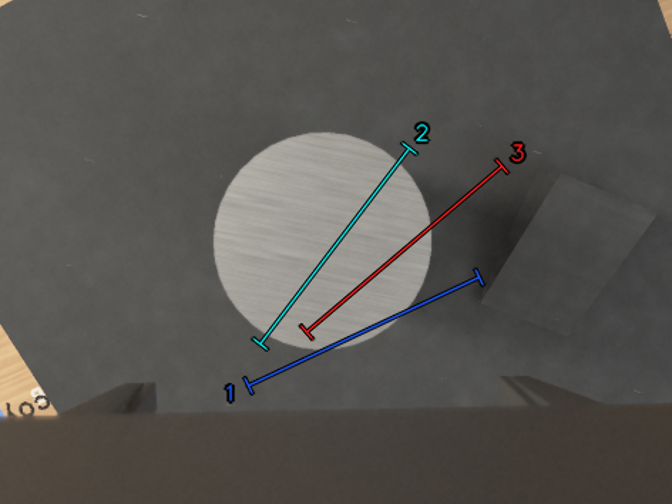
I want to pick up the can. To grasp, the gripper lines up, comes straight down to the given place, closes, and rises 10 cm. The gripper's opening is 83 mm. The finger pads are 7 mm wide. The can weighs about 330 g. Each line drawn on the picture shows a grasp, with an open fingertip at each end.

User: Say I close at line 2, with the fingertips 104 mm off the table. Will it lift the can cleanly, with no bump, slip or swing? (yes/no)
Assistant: yes
